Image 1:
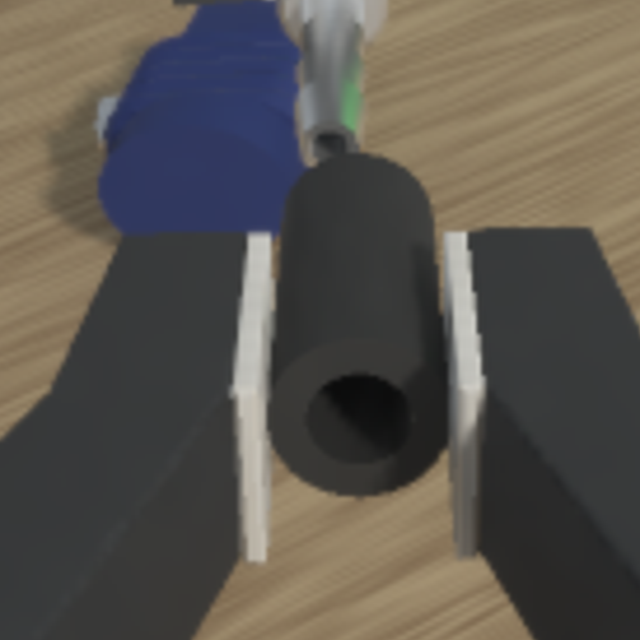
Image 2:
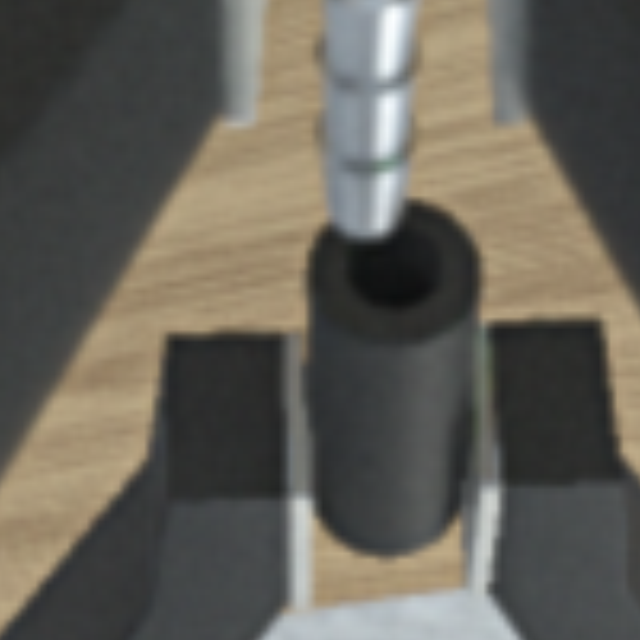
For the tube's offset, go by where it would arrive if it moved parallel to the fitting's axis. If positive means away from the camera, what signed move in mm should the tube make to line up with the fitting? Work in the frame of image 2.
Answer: -1 mm

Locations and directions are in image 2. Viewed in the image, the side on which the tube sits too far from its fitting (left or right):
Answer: Right

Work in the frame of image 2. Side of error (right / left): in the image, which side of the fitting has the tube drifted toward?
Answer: Right

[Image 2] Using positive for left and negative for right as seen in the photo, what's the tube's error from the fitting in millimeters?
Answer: -2 mm

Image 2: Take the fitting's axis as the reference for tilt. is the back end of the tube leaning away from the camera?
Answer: no

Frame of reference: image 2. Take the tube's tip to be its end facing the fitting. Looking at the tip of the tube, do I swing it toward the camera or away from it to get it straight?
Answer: Toward
